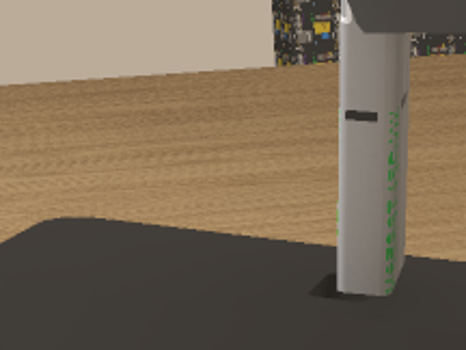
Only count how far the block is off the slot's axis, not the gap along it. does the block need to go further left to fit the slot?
yes

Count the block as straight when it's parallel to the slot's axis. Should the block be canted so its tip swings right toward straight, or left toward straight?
Left

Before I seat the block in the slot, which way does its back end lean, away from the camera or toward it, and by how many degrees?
Toward the camera, by 10 degrees.

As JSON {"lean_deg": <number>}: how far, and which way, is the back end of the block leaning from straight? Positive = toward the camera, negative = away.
{"lean_deg": 10}
